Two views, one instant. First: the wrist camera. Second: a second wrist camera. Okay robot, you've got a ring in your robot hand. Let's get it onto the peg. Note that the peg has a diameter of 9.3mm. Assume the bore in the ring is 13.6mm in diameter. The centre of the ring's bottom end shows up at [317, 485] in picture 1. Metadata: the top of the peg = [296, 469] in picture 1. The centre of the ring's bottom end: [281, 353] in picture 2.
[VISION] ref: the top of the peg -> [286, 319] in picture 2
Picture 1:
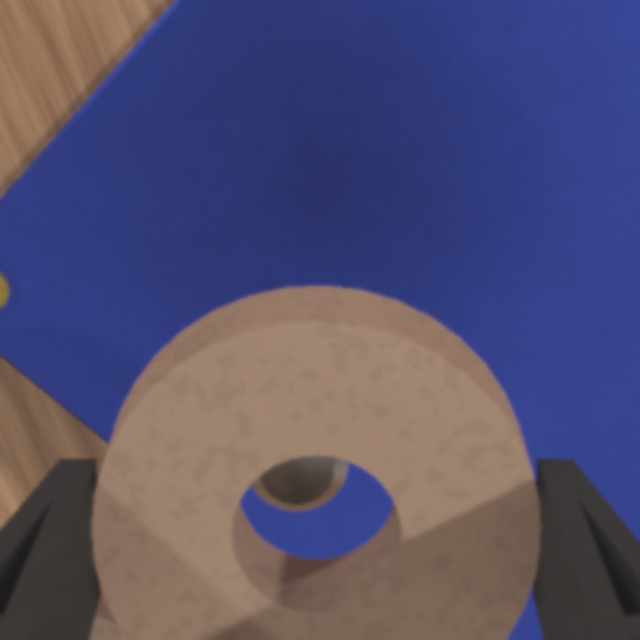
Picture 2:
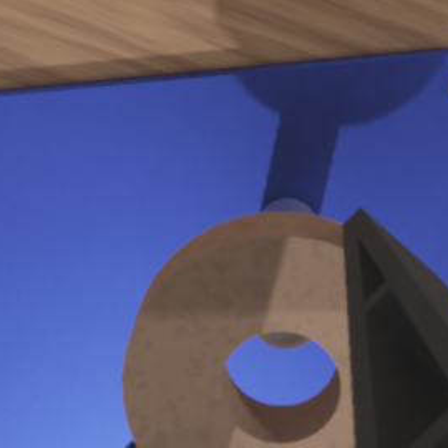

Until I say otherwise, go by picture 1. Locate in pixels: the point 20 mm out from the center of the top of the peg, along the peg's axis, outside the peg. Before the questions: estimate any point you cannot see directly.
[290, 585]
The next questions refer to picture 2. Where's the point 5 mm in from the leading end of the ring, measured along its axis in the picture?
[281, 372]
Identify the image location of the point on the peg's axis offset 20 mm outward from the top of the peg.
[285, 397]
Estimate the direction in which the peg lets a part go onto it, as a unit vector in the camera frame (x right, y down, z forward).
[0.01, -0.18, 0.98]
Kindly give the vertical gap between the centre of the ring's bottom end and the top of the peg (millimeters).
5 mm
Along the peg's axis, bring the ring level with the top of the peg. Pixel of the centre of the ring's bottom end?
[281, 334]
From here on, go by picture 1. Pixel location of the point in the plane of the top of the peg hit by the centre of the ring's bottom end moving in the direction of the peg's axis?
[317, 459]
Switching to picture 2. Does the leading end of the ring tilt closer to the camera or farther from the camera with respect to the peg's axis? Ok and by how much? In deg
0 degrees
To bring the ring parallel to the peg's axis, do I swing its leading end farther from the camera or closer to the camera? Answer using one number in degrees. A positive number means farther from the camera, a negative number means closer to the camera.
0
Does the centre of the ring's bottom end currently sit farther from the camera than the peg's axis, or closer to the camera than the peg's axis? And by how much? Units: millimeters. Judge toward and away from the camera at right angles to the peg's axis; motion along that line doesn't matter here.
Farther, 2 mm
